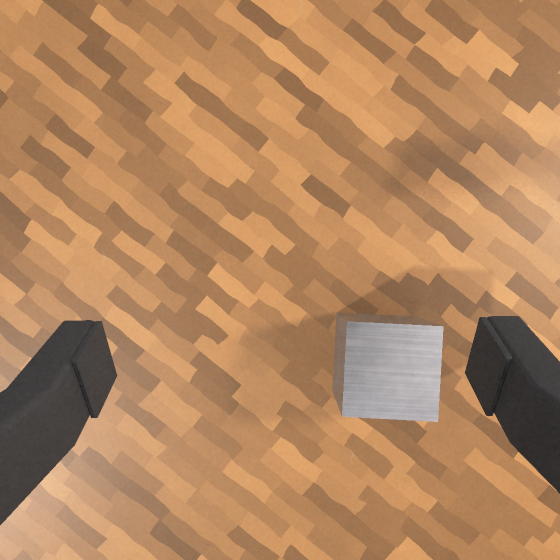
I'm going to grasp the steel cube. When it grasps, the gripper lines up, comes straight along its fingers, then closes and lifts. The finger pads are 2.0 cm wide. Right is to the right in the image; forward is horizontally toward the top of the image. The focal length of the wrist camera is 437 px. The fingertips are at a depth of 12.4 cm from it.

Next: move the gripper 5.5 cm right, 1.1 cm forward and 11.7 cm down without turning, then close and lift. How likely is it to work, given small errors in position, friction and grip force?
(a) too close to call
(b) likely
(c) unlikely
a

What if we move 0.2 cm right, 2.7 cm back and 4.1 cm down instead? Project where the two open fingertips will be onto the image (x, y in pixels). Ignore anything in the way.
(158, 401) and (429, 399)

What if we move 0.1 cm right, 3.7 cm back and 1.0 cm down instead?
(128, 463) and (460, 461)
